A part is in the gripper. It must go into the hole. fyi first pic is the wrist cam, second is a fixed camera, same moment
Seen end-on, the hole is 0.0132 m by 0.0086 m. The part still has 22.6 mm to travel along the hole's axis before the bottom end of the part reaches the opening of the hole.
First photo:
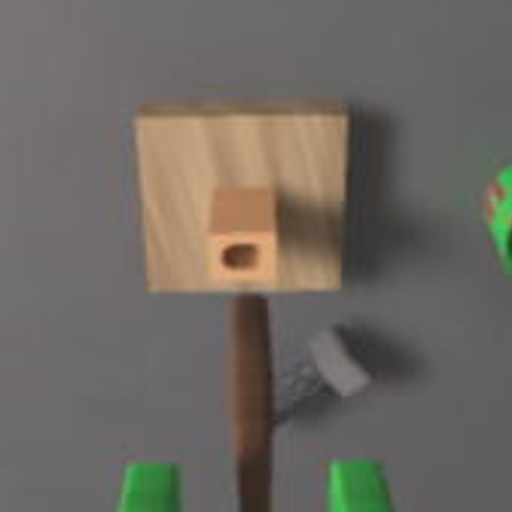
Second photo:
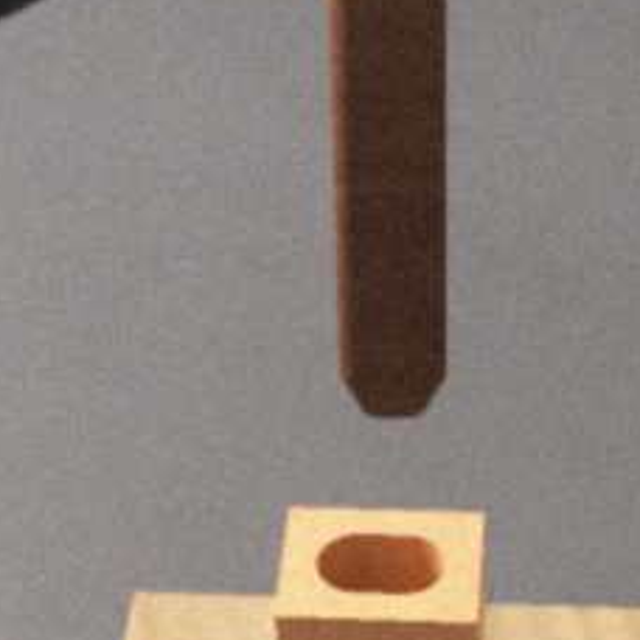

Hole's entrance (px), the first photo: [242, 257]
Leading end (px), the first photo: [249, 298]
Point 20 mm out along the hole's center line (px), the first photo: [242, 288]
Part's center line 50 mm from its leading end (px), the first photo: [252, 379]
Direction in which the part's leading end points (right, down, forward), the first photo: [-0.02, -0.39, 0.92]
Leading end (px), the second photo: [393, 408]
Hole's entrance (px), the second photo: [380, 563]
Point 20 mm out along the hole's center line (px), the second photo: [373, 414]
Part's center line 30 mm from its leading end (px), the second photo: [388, 123]
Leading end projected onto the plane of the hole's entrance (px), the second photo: [400, 578]
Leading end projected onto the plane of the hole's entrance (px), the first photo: [249, 263]

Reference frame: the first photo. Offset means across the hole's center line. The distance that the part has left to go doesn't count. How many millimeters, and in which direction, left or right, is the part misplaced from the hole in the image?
2.2 mm, right

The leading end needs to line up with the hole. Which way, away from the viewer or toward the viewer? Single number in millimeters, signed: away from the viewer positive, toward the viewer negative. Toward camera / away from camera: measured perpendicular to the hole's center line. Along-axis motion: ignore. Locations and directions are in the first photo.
-1.9

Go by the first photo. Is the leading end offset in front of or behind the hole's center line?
Behind

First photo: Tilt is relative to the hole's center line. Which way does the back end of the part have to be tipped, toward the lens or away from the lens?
Away from the lens
